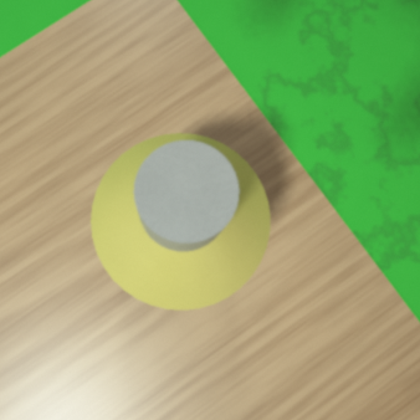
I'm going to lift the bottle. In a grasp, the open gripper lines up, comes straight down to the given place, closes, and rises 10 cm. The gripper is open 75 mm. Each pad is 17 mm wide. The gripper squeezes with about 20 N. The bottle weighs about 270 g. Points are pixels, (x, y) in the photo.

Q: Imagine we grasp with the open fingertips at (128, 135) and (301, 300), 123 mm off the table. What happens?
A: It's held firmly, and lifts cleanly.
